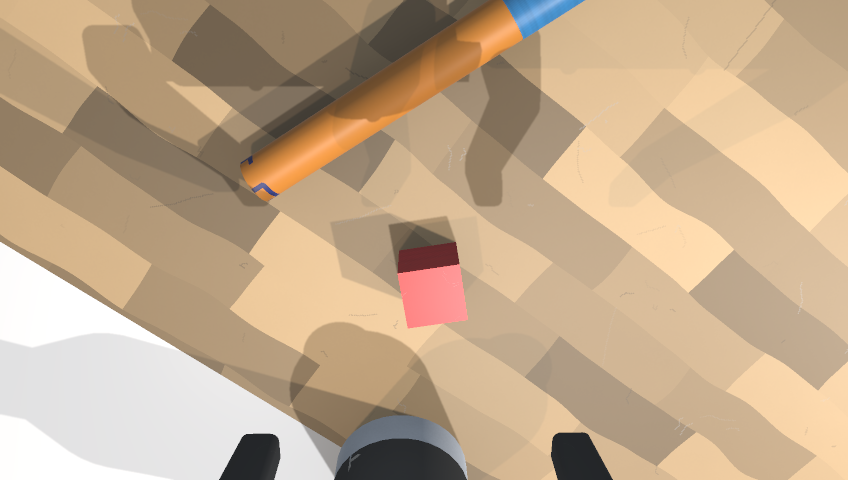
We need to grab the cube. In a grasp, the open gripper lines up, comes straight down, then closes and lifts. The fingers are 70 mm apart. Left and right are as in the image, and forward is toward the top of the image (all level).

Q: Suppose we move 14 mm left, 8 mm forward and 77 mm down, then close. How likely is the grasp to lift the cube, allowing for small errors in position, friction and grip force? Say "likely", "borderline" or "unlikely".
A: likely

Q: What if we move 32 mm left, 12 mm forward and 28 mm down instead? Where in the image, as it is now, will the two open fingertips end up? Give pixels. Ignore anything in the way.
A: (184, 353) and (426, 352)

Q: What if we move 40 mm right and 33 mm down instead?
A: (432, 377) and (662, 376)

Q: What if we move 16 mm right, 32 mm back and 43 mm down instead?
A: (358, 444) and (567, 443)

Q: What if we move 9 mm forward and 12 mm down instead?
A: (285, 389) and (545, 388)
